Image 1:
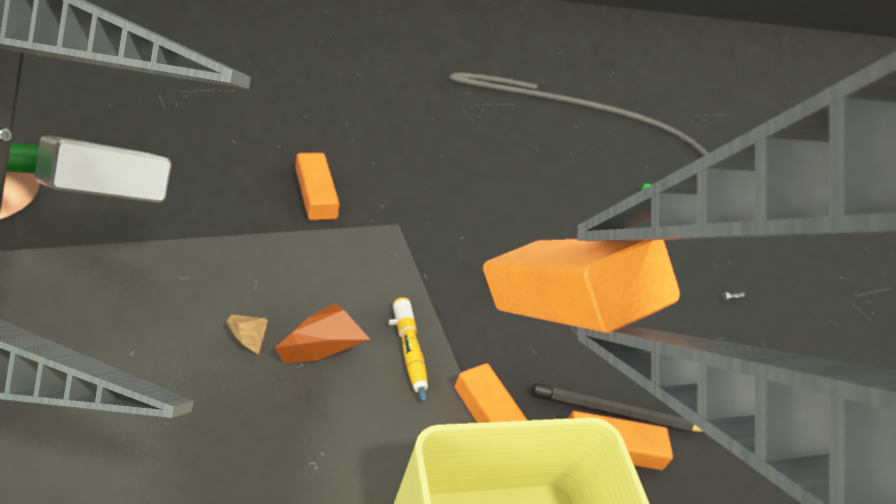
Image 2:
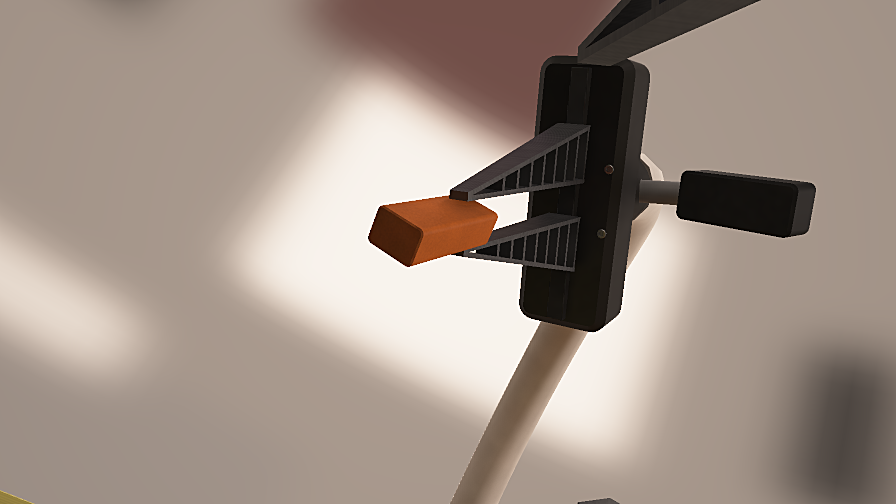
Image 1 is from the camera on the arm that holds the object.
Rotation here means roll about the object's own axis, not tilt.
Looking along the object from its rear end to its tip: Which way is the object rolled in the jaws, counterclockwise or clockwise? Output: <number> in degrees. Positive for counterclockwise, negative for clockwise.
20.4

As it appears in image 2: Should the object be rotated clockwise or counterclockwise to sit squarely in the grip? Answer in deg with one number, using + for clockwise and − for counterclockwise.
-20.4

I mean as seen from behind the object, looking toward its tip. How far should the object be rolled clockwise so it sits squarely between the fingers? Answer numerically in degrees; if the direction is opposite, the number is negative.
20.4

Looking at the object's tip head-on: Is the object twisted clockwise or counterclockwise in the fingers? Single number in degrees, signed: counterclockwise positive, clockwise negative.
-20.4

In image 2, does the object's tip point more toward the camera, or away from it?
Toward
